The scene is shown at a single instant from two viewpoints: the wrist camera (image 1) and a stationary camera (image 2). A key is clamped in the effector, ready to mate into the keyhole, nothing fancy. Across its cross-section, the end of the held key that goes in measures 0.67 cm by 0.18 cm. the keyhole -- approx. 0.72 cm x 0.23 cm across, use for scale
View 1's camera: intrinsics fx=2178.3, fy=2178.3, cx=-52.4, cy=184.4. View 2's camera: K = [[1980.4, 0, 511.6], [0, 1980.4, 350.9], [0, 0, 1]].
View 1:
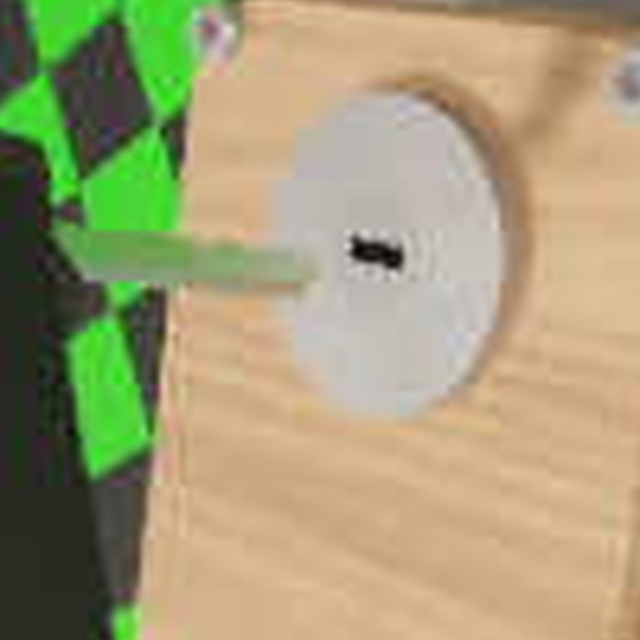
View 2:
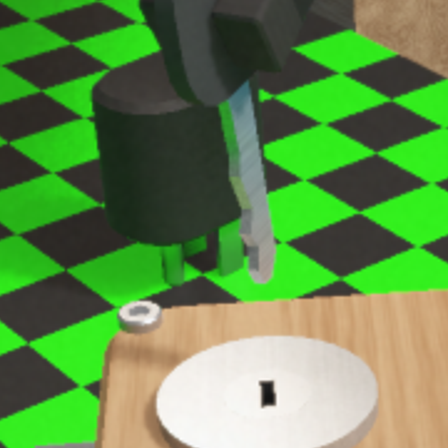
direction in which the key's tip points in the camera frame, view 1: [0.82, 0.09, 0.56]
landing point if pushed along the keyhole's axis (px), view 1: [427, 270]
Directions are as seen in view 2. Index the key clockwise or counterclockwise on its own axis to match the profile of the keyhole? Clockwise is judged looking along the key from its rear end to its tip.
counterclockwise
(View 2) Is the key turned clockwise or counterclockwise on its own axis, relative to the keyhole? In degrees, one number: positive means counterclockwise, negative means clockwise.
-27
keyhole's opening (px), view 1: [376, 253]
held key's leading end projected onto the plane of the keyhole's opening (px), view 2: [270, 368]
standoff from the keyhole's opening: 15.1 mm
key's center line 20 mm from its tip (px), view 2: [242, 156]
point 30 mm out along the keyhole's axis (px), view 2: [252, 211]
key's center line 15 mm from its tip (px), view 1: [186, 259]
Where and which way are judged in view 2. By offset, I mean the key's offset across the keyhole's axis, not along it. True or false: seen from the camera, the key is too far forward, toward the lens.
False
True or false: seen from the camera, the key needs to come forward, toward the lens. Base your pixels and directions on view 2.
True
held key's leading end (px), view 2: [263, 279]
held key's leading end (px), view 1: [311, 271]
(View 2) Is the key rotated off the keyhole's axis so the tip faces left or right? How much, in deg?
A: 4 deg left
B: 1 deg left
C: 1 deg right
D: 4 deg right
D
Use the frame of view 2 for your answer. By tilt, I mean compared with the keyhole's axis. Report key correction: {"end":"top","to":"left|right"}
{"end":"top","to":"right"}
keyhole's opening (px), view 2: [267, 394]
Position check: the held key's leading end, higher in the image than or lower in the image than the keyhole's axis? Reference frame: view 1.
lower
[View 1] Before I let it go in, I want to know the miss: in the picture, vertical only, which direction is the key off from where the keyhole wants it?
Down
